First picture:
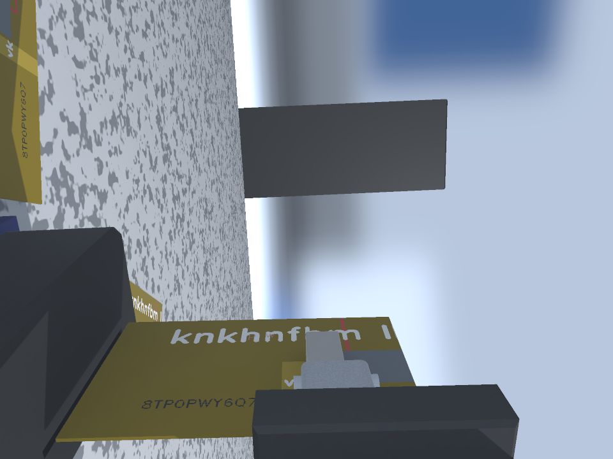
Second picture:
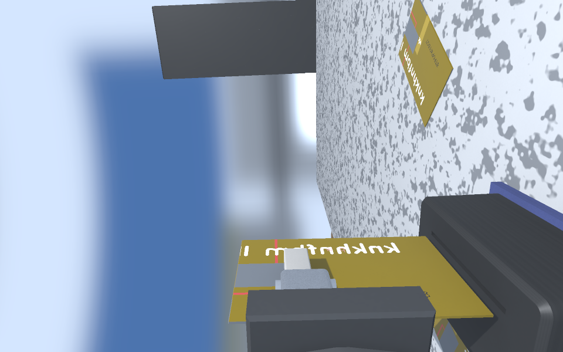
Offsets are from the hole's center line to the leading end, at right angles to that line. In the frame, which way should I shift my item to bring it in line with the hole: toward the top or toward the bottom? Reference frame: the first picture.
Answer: bottom

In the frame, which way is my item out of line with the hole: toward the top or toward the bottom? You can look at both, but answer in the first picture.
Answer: top
